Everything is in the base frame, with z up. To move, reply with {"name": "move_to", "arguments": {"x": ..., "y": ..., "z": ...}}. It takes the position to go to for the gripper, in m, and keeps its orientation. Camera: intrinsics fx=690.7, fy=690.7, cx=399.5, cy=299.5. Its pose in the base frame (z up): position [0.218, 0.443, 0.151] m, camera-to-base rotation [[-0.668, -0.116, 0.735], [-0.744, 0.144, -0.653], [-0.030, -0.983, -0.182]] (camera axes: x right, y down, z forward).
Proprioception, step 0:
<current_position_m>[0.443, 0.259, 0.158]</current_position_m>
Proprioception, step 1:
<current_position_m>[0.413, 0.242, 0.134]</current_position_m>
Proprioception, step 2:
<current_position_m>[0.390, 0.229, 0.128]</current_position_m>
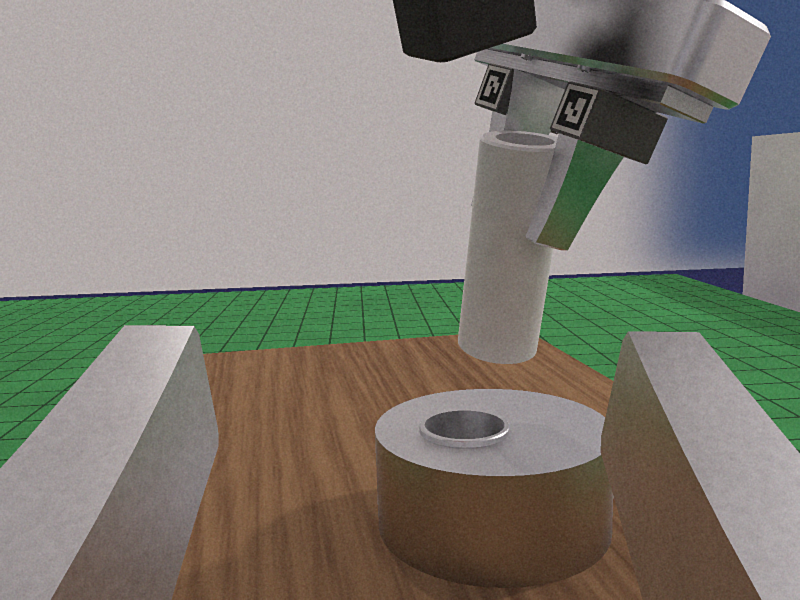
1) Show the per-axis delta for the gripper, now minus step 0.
[-0.053, -0.030, -0.030]

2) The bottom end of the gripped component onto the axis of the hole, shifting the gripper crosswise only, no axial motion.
{"name": "move_to", "arguments": {"x": 0.394, "y": 0.245, "z": 0.128}}
